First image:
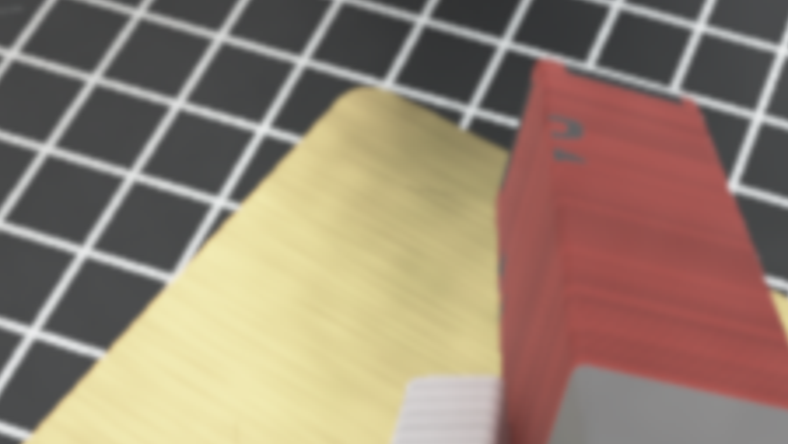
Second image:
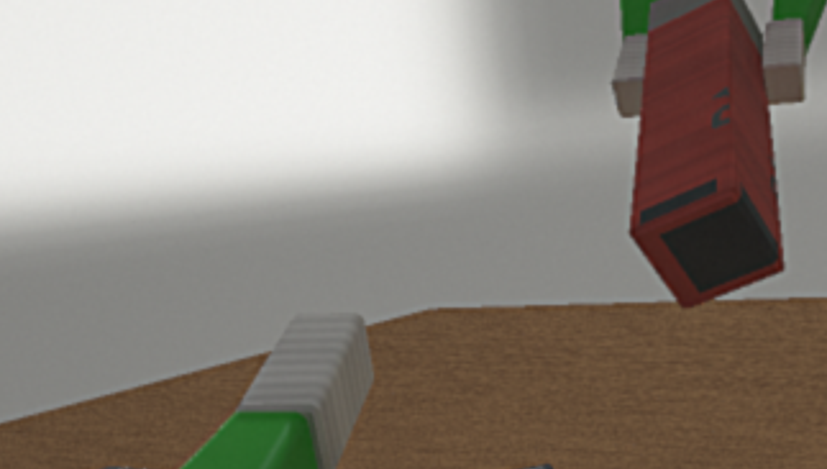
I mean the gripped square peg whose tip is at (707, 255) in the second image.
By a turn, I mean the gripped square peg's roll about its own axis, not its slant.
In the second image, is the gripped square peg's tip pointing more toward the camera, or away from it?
toward
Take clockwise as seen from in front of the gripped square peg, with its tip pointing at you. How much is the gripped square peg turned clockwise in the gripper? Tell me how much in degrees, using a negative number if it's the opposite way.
-19
